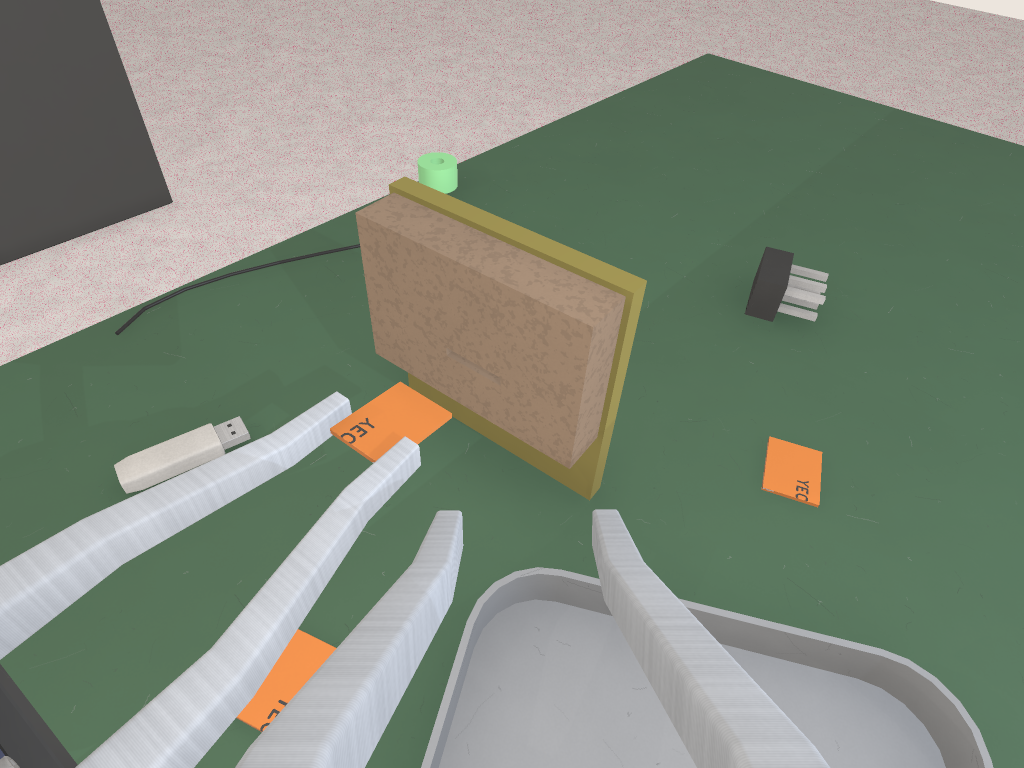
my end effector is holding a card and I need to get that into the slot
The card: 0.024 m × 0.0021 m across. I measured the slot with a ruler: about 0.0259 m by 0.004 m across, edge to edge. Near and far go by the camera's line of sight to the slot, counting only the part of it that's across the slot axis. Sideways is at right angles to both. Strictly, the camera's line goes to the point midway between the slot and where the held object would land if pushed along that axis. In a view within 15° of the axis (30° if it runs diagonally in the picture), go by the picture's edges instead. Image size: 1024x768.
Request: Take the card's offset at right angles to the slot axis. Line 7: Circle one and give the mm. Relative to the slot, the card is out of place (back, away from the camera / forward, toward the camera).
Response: Forward, toward the camera, 3.0 mm
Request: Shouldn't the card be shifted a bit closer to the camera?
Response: No
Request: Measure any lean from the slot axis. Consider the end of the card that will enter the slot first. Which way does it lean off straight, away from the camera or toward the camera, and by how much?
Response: Away from the camera, 5°
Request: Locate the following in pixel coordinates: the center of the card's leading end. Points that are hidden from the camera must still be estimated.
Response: (425, 399)
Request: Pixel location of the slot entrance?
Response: (472, 366)
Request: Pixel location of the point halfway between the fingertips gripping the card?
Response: (377, 427)
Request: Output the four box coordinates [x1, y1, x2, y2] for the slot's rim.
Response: [446, 347, 500, 385]
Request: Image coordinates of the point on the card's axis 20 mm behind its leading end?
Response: (383, 429)
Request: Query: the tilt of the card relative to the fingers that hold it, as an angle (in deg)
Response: 6
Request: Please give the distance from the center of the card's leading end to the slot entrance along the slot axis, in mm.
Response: 25.8
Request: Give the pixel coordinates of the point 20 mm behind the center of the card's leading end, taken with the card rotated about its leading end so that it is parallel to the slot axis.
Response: (384, 433)
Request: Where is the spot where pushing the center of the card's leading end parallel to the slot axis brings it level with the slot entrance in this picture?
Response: (473, 359)
